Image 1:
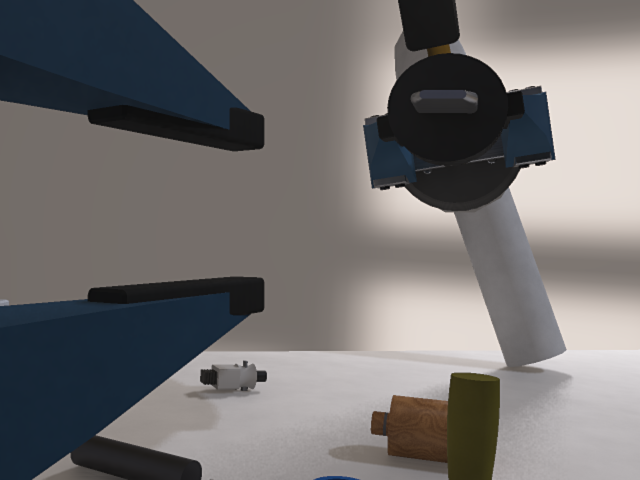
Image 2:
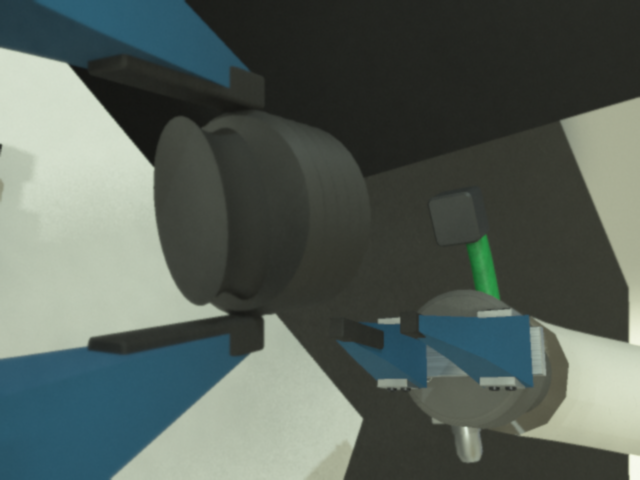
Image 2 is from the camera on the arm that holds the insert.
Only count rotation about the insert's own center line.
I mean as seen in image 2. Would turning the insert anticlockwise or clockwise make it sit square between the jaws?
clockwise
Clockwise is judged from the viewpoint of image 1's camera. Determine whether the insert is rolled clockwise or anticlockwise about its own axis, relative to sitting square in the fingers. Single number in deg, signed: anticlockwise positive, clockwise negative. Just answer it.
-10.8
